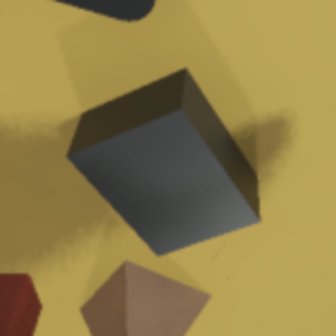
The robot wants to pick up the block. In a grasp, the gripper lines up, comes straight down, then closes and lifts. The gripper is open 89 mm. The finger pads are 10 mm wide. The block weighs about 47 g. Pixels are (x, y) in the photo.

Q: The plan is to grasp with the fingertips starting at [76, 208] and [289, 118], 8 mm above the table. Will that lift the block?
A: Yes.
